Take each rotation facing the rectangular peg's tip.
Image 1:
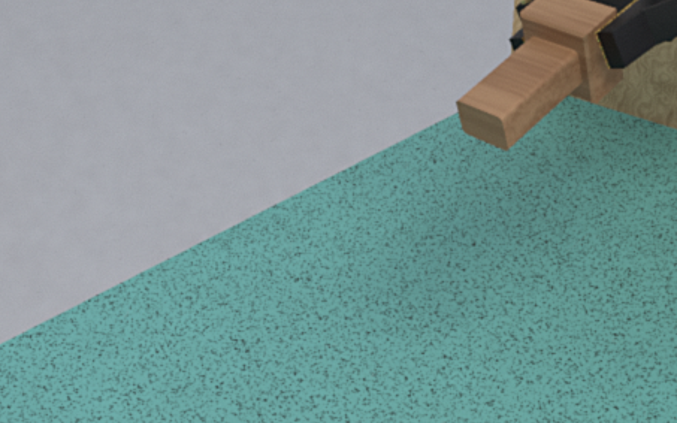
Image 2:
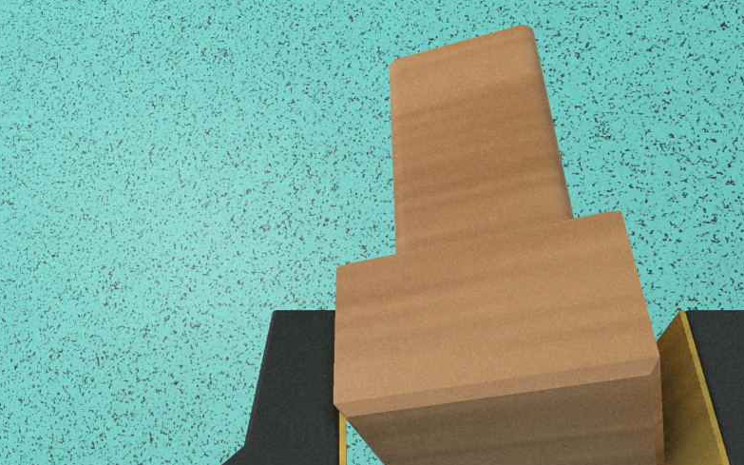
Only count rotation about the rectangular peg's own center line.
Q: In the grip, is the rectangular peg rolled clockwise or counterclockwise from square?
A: Clockwise
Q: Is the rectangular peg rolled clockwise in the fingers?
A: Yes
